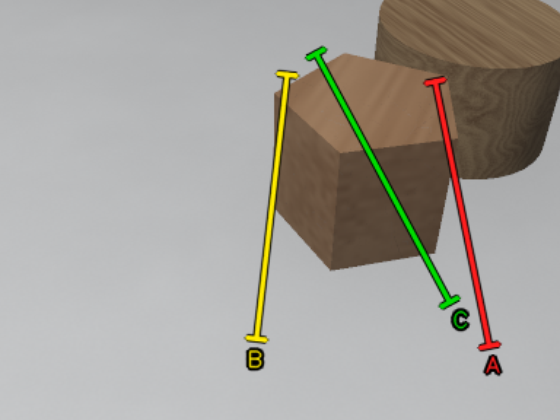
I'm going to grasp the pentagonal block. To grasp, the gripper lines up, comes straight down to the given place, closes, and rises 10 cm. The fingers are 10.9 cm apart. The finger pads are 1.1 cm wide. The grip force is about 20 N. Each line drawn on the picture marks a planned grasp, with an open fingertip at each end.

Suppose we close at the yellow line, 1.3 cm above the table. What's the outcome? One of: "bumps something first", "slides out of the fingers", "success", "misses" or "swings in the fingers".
slides out of the fingers
